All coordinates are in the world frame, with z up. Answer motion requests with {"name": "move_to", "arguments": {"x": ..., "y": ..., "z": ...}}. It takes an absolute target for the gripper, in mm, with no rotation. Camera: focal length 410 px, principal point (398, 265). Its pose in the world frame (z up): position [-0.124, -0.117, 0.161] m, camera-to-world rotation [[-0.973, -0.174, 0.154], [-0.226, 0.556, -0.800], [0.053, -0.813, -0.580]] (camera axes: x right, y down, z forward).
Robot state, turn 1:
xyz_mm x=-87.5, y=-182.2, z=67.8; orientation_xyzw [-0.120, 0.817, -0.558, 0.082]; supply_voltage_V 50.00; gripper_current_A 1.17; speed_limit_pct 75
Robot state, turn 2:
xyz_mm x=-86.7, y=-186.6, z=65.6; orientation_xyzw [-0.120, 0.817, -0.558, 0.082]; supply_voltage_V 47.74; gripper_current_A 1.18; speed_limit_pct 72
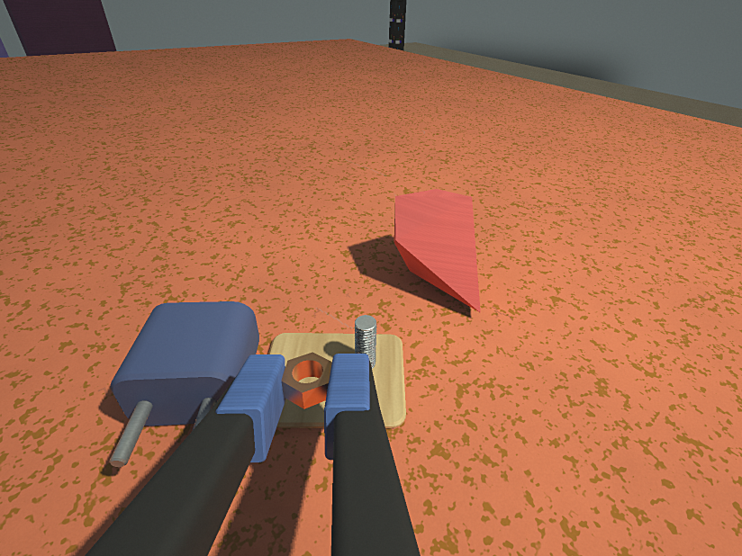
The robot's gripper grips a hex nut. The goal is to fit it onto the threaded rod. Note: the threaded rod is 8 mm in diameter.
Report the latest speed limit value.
72%
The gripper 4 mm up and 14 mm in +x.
{"name": "move_to", "arguments": {"x": -72.7, "y": -186.6, "z": 69.6}}
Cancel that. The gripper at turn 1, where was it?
x=-87.5, y=-182.2, z=67.8
